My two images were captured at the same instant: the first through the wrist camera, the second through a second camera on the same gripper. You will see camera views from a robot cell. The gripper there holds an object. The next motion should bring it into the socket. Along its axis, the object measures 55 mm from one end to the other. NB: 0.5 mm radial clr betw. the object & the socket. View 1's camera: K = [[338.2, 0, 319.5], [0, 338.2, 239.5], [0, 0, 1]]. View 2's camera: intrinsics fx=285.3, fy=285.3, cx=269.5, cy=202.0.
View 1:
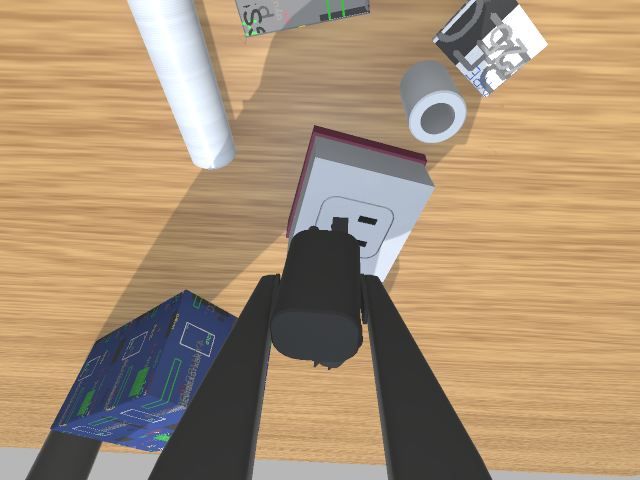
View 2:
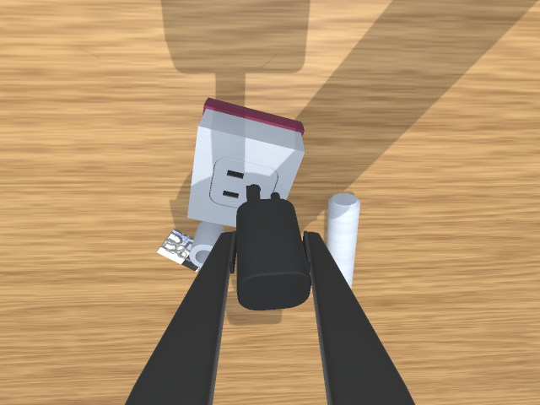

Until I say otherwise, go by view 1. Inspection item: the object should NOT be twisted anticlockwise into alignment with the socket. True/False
True

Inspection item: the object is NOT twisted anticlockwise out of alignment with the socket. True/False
False

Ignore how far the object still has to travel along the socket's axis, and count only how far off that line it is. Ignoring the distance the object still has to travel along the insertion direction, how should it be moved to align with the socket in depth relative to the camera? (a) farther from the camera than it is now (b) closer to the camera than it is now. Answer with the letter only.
a

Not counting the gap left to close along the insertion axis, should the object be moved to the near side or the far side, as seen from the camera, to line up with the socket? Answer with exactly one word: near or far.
far

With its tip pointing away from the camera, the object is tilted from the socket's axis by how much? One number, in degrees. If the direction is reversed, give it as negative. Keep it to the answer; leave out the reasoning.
2

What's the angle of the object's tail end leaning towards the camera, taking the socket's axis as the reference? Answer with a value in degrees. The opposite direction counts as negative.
2

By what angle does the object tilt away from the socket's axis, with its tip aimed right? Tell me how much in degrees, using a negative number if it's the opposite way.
5

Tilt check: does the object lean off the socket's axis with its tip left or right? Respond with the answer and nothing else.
Right

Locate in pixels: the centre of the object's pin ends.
(327, 230)

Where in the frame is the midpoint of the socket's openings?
(351, 229)

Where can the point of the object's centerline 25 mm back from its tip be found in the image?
(323, 270)

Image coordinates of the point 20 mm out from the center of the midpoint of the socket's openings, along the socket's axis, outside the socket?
(355, 260)

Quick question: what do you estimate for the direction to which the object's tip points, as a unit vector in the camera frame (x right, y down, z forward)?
[0.09, -0.60, 0.80]

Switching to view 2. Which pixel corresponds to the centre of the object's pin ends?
(263, 195)

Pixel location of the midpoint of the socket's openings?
(243, 186)

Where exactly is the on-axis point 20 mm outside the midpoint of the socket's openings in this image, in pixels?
(239, 212)

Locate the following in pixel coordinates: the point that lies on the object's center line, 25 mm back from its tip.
(267, 232)

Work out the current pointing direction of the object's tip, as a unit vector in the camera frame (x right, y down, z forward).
[-0.09, -0.65, 0.76]

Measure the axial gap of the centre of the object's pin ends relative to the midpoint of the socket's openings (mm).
4

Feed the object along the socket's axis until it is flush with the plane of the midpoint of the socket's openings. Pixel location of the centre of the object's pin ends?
(263, 191)

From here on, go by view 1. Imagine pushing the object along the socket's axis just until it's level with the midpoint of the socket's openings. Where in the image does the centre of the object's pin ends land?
(327, 224)

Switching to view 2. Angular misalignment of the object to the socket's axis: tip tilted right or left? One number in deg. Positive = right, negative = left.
-5

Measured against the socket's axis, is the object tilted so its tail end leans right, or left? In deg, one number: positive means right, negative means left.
5
